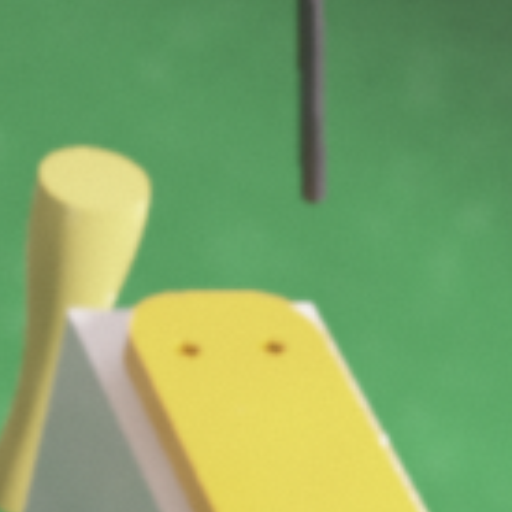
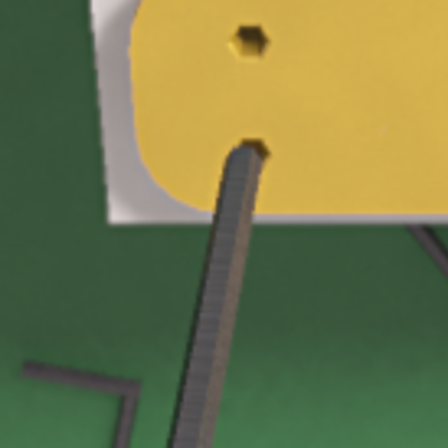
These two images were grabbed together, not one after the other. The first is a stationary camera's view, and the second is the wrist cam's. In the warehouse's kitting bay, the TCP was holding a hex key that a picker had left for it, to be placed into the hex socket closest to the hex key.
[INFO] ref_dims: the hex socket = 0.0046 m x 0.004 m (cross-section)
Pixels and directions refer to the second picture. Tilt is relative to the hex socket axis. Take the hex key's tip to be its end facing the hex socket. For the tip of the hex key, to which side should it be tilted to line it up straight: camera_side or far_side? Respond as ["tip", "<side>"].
["tip", "far_side"]
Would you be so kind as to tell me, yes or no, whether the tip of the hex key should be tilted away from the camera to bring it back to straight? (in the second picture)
Yes
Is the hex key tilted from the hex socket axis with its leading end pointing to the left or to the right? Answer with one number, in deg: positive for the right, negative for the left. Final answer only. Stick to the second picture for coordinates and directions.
5
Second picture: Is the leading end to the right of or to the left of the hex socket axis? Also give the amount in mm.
0.1 mm right
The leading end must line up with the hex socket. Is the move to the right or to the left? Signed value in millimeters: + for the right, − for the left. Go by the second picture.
-0.1
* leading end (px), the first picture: (313, 198)
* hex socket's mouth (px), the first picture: (272, 345)
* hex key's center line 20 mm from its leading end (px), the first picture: (311, 94)
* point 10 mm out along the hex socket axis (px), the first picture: (285, 299)
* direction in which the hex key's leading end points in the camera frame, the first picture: [0.15, 0.84, 0.53]
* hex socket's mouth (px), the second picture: (249, 43)
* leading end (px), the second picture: (244, 159)
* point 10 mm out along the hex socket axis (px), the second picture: (247, 77)
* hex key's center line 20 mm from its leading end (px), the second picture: (219, 286)
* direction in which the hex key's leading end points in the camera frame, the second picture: [0.11, -0.79, 0.61]
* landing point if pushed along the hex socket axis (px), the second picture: (249, 42)
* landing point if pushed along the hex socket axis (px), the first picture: (273, 345)
